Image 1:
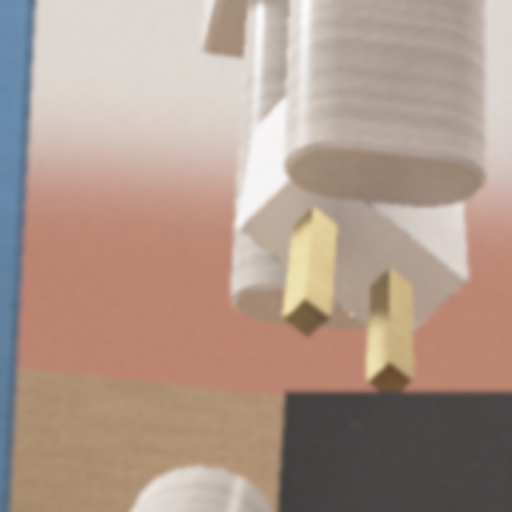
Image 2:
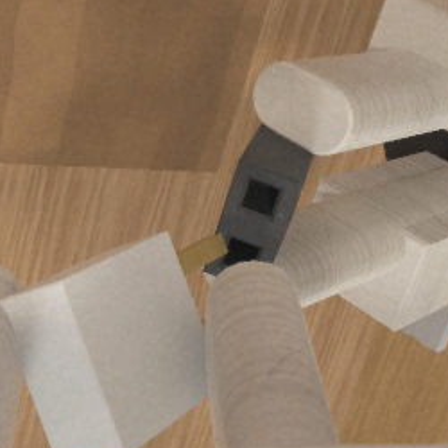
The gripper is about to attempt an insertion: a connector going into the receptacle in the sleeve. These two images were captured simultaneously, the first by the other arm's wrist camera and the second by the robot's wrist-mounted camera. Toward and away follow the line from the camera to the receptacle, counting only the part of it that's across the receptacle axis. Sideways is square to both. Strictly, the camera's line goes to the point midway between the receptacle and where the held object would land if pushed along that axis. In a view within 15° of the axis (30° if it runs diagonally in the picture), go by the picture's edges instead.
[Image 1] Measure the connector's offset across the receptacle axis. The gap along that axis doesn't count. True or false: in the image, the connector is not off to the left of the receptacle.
False

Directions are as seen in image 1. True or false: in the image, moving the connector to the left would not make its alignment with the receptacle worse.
False

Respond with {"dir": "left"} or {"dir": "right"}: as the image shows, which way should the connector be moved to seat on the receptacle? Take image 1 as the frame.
{"dir": "right"}

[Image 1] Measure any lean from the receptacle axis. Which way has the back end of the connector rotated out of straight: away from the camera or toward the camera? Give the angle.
Away from the camera, 18.7°
